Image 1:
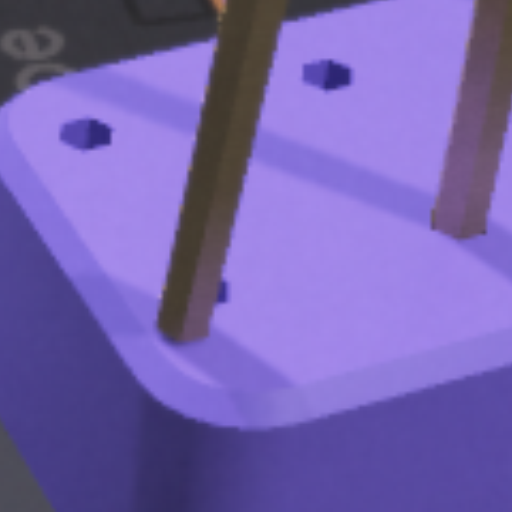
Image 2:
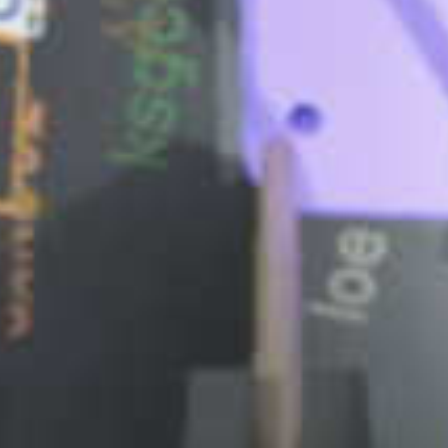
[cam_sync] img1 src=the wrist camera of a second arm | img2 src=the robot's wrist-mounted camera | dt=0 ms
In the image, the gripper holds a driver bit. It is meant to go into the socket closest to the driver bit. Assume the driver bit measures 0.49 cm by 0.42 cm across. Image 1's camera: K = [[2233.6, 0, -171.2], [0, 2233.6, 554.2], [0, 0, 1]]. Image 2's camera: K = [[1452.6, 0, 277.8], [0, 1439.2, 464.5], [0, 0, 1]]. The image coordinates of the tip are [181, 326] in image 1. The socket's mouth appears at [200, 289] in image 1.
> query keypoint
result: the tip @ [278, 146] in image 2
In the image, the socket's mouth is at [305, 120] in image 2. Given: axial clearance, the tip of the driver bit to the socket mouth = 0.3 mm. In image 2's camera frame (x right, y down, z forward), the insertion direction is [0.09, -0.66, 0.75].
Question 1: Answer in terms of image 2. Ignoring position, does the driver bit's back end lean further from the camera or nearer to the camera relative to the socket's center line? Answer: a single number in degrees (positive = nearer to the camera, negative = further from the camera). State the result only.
-1
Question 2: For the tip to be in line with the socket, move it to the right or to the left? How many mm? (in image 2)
Right, 3 mm
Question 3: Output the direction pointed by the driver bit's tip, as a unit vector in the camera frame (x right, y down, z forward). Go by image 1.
[-0.06, 0.69, 0.73]
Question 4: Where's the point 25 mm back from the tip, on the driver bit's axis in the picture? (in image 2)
[278, 253]
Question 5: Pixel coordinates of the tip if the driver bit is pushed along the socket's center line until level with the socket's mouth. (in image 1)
[181, 329]
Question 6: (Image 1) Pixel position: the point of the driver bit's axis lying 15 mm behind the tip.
[216, 174]
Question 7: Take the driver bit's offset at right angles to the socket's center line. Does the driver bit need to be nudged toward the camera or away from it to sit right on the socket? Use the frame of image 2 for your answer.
Toward it
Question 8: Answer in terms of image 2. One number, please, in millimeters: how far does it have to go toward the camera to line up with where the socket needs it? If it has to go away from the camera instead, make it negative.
+4 mm
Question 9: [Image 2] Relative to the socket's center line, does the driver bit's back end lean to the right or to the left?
Right
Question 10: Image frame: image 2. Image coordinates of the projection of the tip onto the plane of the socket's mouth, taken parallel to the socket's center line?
[278, 145]
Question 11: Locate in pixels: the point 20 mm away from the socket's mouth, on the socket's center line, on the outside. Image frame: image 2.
[292, 197]
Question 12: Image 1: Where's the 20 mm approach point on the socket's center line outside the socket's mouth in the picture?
[222, 82]
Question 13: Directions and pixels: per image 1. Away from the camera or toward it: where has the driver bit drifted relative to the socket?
Toward it
